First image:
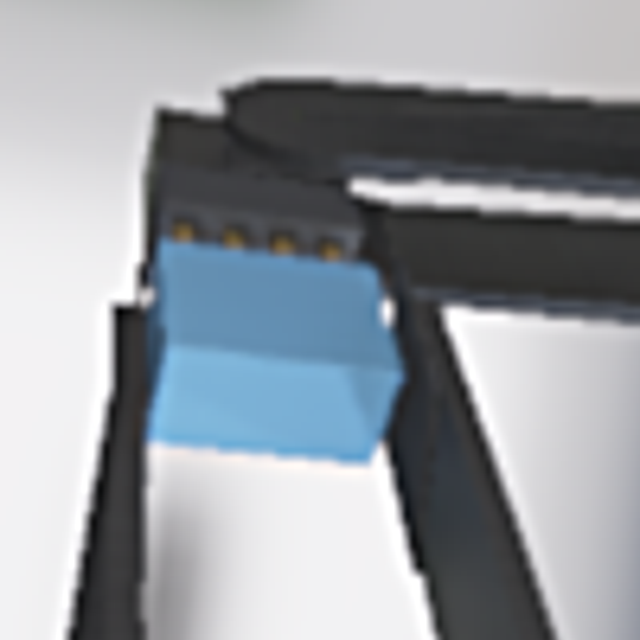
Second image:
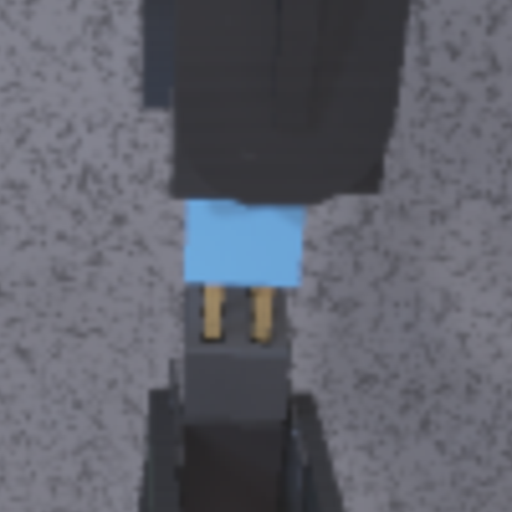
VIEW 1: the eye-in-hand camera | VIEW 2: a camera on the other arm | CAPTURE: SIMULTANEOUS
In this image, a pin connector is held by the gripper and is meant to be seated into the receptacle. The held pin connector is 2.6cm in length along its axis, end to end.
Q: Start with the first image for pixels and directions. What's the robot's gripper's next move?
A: It's lined up and straight, so slide it straight in.

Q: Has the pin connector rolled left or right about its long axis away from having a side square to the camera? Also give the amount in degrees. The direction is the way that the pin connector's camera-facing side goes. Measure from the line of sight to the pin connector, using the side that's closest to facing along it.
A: right, 18 degrees

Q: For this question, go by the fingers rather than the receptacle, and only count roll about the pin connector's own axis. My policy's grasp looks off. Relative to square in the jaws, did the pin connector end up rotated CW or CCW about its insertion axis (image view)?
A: CW
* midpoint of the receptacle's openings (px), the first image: (252, 261)
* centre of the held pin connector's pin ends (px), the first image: (251, 263)
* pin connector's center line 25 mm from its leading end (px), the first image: (272, 406)
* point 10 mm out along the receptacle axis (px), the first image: (260, 314)
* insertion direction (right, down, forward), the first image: [-0.01, -0.48, 0.88]
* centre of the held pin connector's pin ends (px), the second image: (235, 298)
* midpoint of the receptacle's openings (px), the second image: (236, 300)
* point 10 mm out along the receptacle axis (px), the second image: (241, 216)
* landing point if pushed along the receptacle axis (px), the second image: (235, 299)
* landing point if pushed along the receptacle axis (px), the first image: (251, 262)

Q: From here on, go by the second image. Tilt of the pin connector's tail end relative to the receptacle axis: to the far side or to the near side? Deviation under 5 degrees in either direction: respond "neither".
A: neither
